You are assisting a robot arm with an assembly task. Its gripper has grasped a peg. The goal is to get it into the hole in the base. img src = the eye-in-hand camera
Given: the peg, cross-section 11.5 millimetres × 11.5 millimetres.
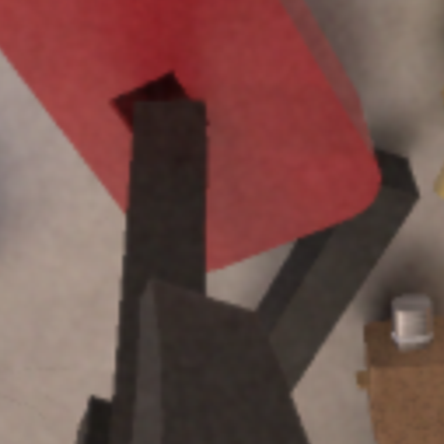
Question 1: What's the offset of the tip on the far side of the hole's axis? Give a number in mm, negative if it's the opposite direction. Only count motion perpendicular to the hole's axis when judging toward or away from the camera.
0
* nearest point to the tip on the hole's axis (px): (159,123)
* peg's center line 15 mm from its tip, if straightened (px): (172,181)
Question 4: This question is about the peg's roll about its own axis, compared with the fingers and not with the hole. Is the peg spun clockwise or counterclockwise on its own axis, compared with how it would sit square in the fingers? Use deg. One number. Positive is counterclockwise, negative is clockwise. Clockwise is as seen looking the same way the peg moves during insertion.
+26
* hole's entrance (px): (159,112)
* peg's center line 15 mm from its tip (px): (168,198)
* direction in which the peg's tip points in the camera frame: [0.06, -0.70, 0.71]
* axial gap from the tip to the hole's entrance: 3 mm
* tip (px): (171,122)
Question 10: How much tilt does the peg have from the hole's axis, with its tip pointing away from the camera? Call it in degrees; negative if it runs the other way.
-14
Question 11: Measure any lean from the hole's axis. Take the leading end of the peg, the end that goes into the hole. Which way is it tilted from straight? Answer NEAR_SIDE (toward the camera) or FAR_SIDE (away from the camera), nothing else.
NEAR_SIDE
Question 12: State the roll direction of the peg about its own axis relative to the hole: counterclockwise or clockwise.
clockwise
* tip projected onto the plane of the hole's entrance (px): (171,112)
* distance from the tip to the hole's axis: 2 mm
